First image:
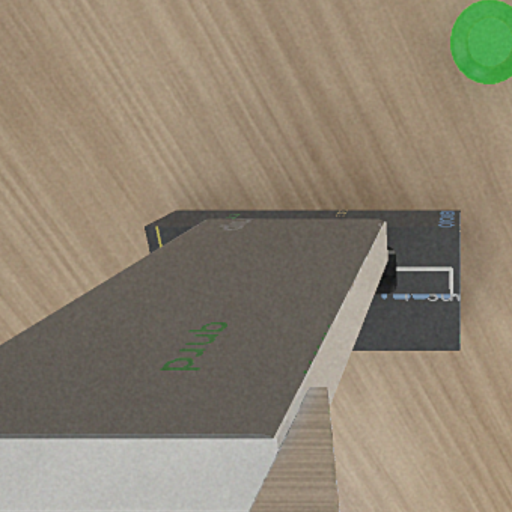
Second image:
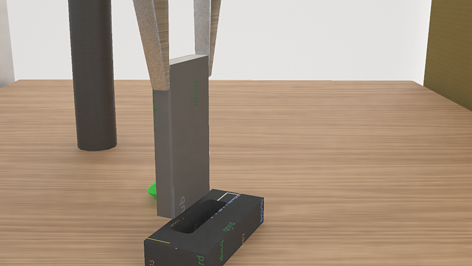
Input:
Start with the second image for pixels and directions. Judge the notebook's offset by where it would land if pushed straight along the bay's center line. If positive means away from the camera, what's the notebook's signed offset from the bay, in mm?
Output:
+7.5 mm
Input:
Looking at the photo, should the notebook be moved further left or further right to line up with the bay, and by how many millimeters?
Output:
Further right, 13.5 mm
